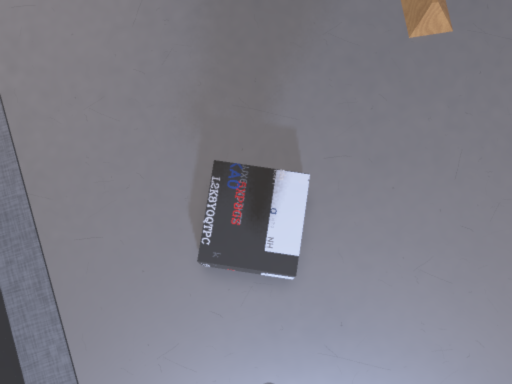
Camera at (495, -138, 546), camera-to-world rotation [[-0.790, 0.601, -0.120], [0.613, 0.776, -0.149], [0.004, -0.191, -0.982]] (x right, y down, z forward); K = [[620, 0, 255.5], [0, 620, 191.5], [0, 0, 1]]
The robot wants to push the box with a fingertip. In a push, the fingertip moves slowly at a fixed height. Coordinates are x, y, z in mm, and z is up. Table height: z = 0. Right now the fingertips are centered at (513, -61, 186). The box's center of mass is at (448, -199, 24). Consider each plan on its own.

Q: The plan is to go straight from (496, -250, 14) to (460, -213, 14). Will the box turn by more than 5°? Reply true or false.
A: false

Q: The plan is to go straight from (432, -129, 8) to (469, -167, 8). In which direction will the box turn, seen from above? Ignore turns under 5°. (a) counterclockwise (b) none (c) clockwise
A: c

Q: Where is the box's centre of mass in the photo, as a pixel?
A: (254, 221)

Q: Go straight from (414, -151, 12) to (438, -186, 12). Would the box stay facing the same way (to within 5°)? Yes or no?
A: Yes
